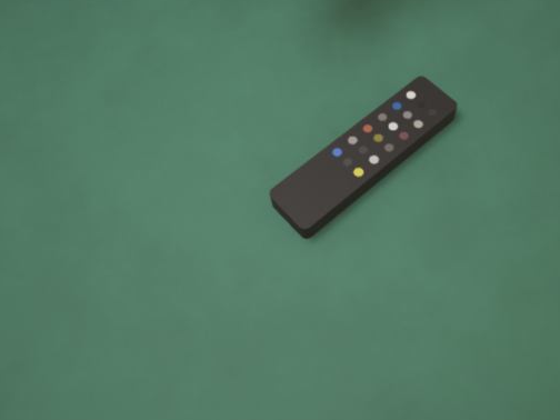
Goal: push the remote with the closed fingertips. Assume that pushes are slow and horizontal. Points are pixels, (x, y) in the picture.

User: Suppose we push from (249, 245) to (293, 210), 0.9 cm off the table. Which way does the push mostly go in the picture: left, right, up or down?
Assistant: right

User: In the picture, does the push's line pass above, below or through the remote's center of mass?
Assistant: Through it

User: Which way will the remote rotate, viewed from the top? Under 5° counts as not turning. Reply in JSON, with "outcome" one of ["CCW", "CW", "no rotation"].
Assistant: {"outcome": "no rotation"}
